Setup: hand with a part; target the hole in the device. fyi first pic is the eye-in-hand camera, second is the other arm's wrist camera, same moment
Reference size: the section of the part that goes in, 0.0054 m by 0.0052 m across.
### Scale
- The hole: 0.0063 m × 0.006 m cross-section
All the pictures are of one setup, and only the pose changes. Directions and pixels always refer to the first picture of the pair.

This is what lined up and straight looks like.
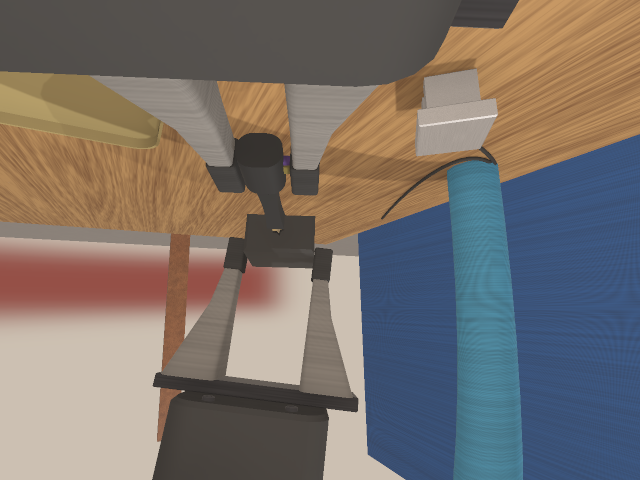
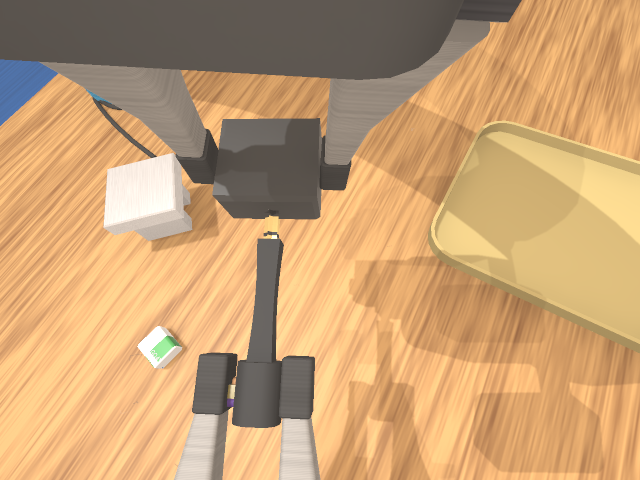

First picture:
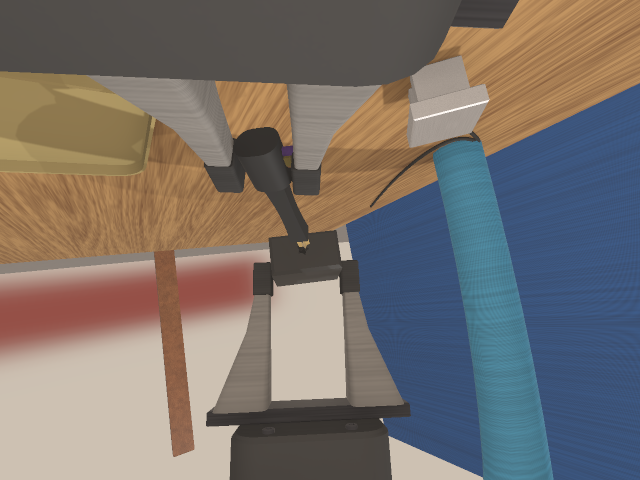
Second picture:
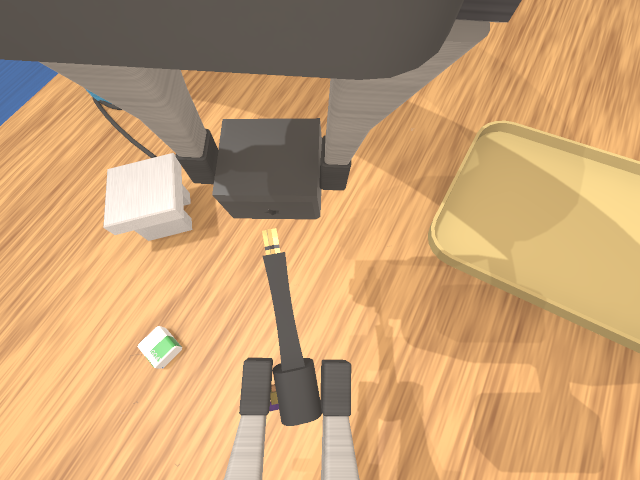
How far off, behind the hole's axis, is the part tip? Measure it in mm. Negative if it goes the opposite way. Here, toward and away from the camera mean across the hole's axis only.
0.8

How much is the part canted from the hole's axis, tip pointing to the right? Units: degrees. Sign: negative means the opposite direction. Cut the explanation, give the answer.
12.3

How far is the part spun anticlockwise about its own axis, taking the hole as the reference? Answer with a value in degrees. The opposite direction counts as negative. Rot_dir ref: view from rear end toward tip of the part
-8.8
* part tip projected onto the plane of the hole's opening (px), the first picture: [304, 247]
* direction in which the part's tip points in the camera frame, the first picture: [0.19, 0.50, 0.84]
